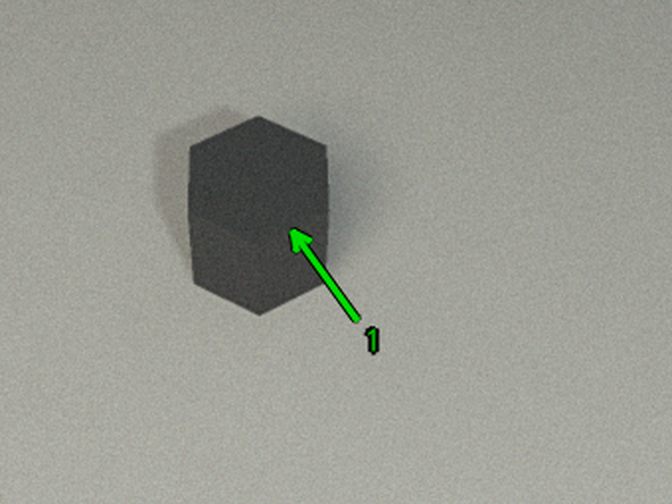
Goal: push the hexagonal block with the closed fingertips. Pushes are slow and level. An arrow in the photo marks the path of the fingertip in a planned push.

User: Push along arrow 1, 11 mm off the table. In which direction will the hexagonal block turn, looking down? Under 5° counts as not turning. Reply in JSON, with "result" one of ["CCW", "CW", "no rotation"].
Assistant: {"result": "CCW"}

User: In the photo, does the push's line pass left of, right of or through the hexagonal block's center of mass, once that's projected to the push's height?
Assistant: Right of it

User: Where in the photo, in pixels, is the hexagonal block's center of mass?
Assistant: (258, 216)

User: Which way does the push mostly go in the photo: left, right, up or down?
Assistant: up
